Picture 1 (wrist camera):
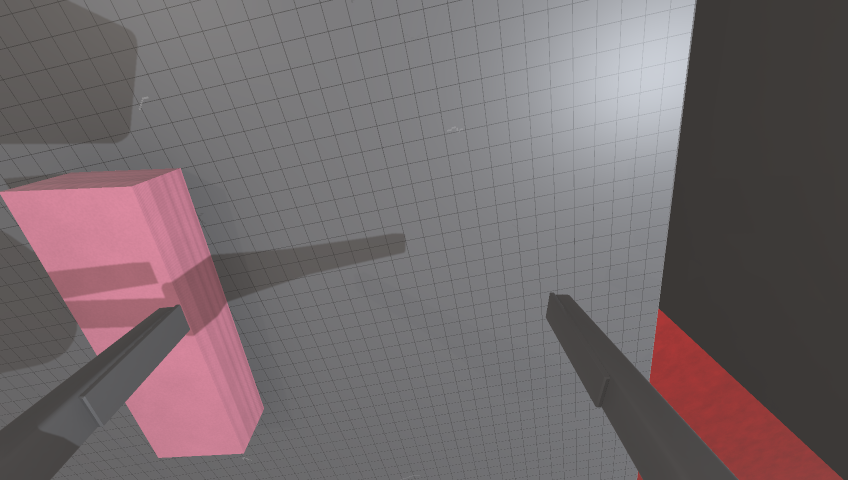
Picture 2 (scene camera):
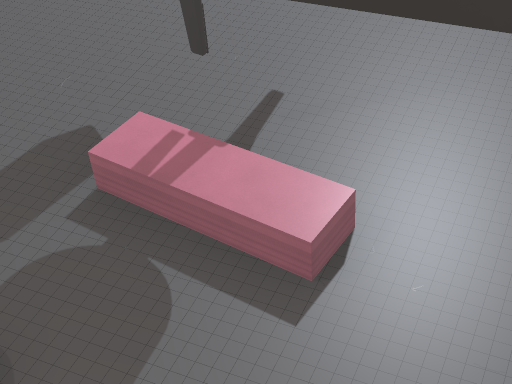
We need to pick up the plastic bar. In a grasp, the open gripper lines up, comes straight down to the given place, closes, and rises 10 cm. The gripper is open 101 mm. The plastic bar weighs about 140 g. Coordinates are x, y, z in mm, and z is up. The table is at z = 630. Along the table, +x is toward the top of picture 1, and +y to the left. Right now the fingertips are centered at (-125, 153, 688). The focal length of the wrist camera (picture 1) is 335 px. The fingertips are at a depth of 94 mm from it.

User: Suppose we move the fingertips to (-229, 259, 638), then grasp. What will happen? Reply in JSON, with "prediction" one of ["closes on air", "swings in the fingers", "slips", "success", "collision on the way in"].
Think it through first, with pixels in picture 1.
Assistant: Open fingertips: (102, 417) and (291, 410)
Their height above the table: 8 mm
Way in: clear.
The fingers overlap it by 18 mm from their tips.
Width at the pads: 42 mm
Once gripped, the pads press on it head-on.
Weight: about 140 g
Center of mass: (168, 330), 61 mm horizontally from the middle of where it's gripped
The pads can hold that.
Answer: {"prediction": "success"}

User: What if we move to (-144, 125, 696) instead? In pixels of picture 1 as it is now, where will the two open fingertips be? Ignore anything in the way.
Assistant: (292, 388) and (644, 375)

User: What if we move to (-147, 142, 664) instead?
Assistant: (273, 321) and (543, 312)
